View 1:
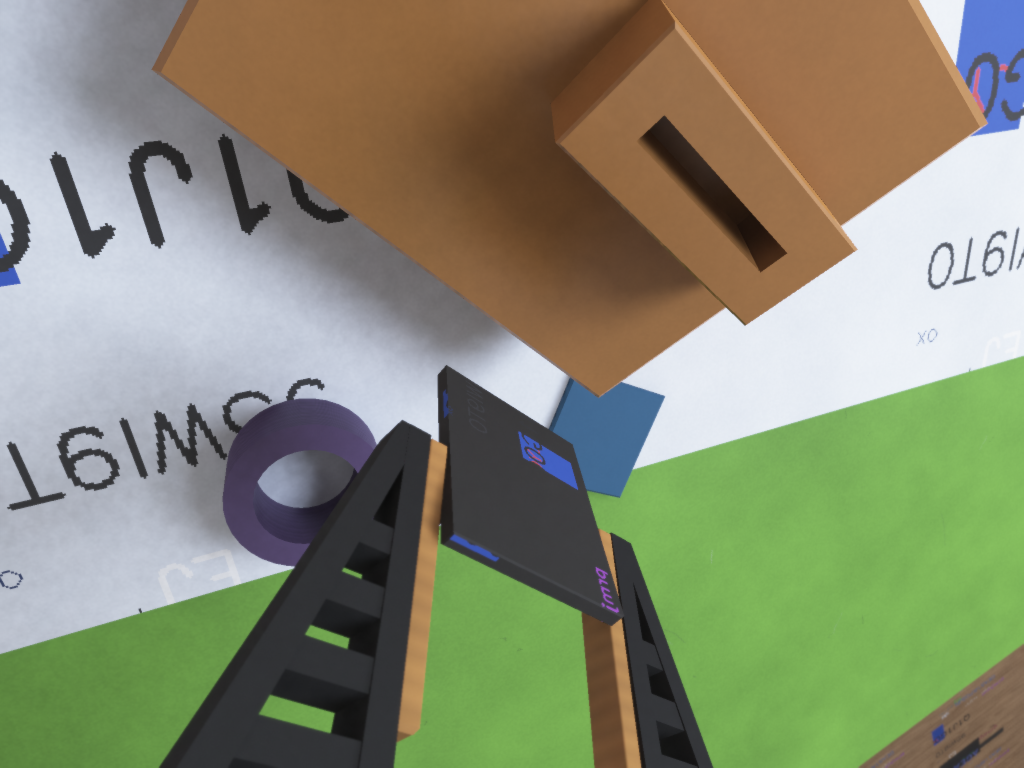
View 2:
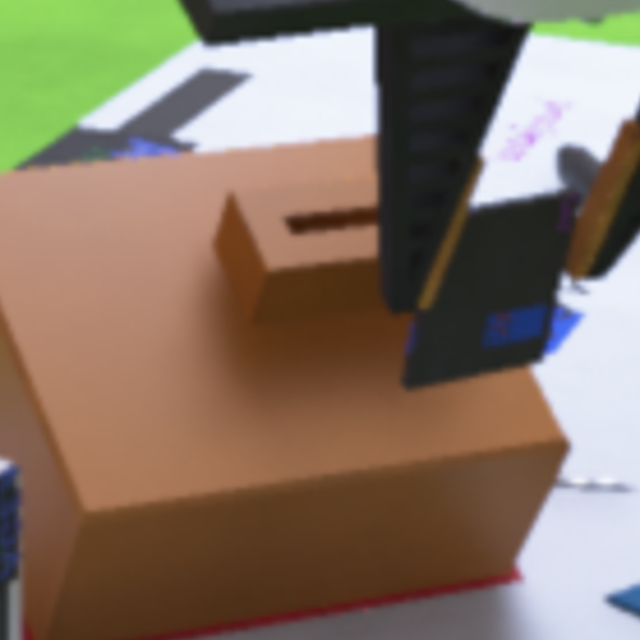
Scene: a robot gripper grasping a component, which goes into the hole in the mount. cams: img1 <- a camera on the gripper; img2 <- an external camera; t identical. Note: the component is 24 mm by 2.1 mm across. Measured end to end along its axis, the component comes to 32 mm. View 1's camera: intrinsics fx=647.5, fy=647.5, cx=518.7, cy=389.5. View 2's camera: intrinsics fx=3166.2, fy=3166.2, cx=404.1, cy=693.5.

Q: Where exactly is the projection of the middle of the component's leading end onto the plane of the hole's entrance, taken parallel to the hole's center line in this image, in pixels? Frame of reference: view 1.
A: (508, 377)

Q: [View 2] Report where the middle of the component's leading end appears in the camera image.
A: (472, 373)

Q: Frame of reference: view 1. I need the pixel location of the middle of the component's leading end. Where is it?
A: (508, 410)

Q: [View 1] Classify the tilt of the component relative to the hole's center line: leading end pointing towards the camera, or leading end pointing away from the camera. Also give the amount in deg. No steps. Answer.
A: 8° away

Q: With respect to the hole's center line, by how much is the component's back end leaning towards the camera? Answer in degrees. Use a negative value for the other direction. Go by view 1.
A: +8

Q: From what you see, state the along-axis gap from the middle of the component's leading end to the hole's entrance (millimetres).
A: 7

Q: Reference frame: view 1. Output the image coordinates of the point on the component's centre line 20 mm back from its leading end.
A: (525, 505)

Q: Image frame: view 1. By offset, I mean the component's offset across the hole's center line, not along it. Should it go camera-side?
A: Yes.

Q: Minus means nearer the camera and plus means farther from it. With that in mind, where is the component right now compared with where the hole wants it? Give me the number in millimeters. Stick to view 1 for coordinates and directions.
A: +23 mm

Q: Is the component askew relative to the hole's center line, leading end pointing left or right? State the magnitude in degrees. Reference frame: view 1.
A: 8° left

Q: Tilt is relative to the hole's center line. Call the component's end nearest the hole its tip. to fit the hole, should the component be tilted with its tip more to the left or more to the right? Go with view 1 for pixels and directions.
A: right

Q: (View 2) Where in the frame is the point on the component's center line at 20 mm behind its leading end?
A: (494, 268)

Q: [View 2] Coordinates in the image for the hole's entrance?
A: (360, 217)

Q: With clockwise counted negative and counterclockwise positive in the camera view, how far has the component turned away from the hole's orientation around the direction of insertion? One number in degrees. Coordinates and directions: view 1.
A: +3°

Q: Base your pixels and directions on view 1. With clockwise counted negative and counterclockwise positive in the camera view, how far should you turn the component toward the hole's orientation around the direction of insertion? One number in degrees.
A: -3°

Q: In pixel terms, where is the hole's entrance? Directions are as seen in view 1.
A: (716, 200)

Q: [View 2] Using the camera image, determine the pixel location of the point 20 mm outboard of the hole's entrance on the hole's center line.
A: (392, 129)

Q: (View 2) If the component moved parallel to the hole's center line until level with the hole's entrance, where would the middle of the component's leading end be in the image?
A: (459, 403)

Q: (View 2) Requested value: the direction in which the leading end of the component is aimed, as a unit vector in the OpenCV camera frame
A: [-0.15, 0.71, 0.69]

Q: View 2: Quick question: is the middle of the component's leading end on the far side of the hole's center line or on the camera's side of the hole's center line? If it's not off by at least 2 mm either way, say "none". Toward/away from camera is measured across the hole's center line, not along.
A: Camera's side

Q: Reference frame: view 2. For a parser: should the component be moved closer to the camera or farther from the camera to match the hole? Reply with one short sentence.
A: It should be moved farther from the camera.
